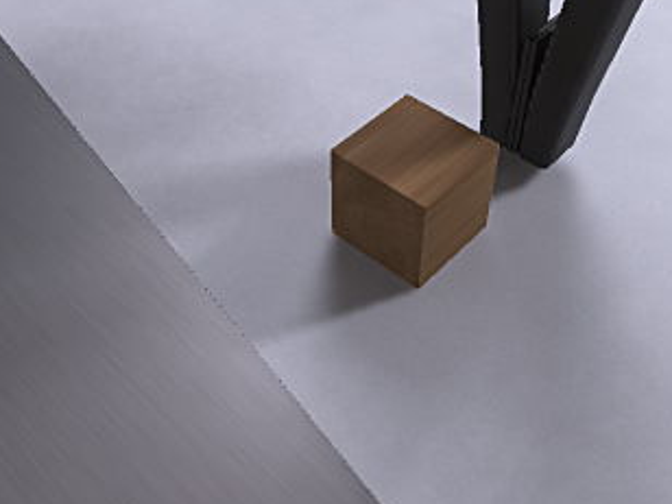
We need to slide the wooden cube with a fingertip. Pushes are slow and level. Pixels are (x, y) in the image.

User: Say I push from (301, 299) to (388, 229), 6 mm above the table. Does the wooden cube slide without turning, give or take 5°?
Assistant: Yes
